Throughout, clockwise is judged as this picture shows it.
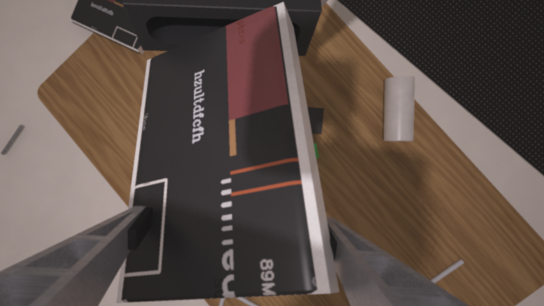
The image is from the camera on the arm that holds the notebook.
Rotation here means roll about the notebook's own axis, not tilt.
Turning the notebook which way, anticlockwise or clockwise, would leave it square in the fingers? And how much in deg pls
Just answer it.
Clockwise, 28°
